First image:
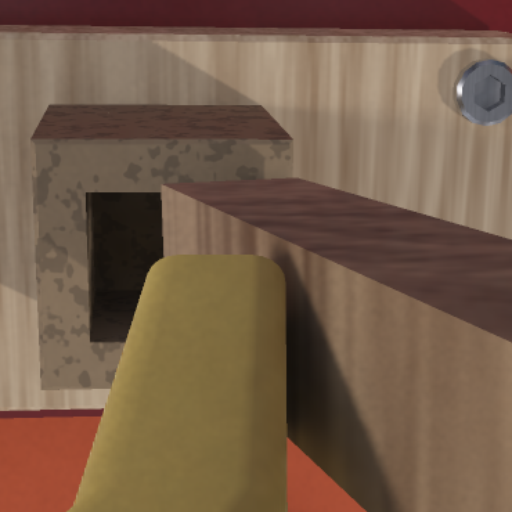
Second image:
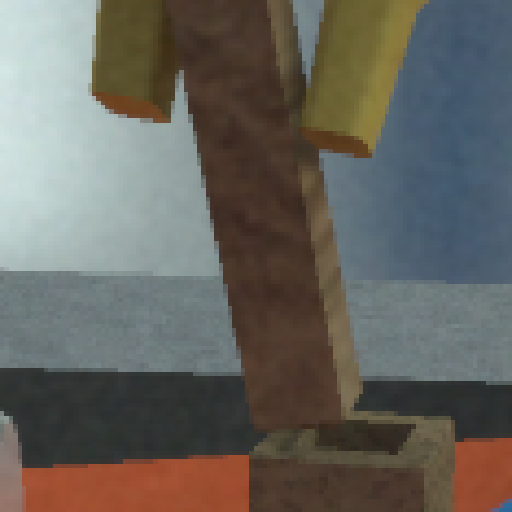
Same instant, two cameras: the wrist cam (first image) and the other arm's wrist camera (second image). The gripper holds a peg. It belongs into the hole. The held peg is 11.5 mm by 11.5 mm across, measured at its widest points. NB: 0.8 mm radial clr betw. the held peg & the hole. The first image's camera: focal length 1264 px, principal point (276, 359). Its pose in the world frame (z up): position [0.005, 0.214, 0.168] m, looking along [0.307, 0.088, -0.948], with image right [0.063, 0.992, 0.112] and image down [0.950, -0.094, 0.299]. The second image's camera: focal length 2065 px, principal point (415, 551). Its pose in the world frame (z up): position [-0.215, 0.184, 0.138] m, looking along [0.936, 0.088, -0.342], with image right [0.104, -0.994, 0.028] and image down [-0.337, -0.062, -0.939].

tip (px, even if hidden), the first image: (229, 249)
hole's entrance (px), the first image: (164, 268)
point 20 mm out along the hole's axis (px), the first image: (173, 333)
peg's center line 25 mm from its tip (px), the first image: (328, 303)
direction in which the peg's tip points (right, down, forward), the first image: [-0.29, -0.22, 0.93]
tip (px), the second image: (310, 415)
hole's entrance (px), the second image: (355, 435)
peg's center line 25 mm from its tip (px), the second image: (272, 218)
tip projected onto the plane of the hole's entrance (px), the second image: (310, 436)
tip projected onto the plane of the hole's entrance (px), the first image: (226, 242)
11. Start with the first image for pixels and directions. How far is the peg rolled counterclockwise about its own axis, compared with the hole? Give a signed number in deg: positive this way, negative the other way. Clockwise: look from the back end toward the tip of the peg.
1
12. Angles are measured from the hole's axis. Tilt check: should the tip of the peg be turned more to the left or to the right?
right
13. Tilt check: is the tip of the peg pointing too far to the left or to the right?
left
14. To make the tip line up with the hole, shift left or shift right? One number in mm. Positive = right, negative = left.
-5.3
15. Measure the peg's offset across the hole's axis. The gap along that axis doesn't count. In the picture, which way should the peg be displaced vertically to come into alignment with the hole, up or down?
Down
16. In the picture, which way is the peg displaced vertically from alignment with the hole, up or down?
Up
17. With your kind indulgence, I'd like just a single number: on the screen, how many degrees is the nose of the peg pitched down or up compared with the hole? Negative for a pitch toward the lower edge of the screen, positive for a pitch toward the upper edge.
-4°
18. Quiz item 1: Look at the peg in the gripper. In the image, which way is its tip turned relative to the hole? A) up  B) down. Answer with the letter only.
B
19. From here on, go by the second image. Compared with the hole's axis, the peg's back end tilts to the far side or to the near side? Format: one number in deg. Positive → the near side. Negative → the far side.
2
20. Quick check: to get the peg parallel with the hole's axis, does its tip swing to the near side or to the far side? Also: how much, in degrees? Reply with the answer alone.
2° to the near side
